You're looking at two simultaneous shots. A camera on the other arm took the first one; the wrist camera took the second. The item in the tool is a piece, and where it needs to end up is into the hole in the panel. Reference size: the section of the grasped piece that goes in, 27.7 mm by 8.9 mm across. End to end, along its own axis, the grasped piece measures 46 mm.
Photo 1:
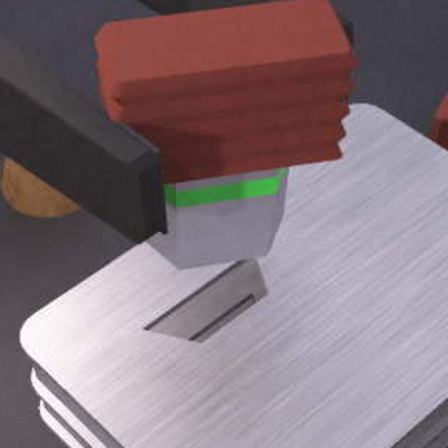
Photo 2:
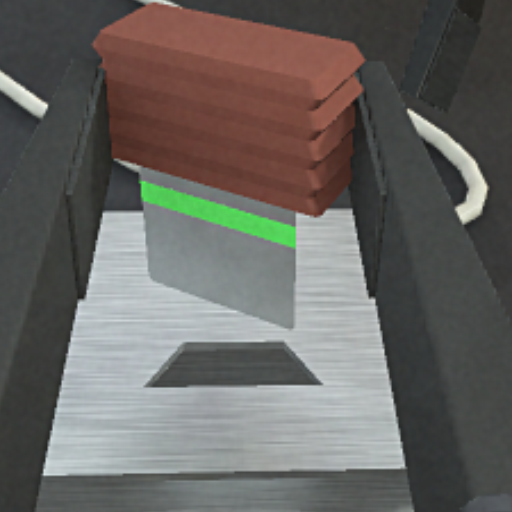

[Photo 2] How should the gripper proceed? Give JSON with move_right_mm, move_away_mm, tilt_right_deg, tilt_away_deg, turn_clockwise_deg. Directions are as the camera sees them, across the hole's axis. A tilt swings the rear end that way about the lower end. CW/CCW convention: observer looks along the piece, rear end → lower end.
{"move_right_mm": 0.0, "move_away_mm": -0.2, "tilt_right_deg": 1, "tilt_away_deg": -2, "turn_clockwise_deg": -30}
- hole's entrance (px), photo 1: (217, 302)
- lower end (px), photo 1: (217, 246)
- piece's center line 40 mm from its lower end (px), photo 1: (224, 70)
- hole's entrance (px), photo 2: (233, 363)
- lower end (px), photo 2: (232, 290)
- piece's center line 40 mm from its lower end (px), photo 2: (226, 75)
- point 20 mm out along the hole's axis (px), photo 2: (232, 275)
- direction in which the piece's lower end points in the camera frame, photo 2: [0.00, 0.87, 0.49]
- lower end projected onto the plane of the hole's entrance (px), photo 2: (233, 362)
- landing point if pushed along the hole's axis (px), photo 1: (218, 303)
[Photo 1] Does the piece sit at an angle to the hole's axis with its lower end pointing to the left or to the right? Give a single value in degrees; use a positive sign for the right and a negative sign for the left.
-1.9
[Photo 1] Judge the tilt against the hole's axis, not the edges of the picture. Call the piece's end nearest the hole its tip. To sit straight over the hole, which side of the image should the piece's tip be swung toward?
Right
